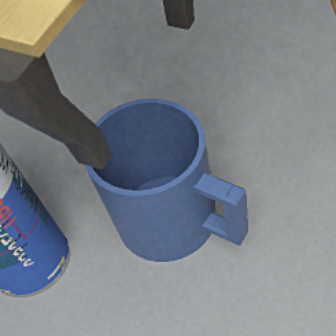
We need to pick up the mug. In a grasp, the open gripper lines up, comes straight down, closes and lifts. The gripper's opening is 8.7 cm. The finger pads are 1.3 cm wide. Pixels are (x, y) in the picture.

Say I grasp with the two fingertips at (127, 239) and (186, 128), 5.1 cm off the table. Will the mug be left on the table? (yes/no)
no
